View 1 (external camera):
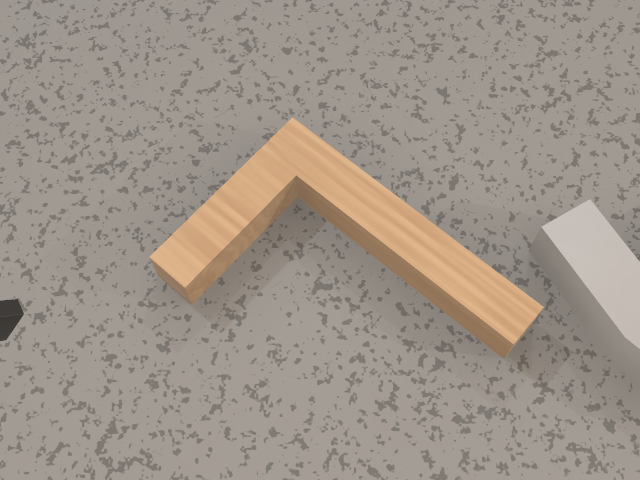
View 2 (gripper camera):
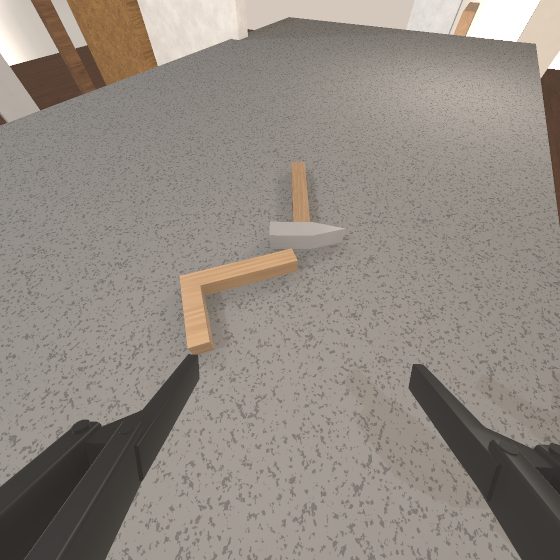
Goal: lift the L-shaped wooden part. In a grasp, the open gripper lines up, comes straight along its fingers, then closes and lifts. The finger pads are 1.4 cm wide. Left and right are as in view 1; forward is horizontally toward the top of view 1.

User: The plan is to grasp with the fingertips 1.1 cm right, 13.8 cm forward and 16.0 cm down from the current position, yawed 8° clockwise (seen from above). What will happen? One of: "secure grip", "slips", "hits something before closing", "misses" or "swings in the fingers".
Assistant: hits something before closing
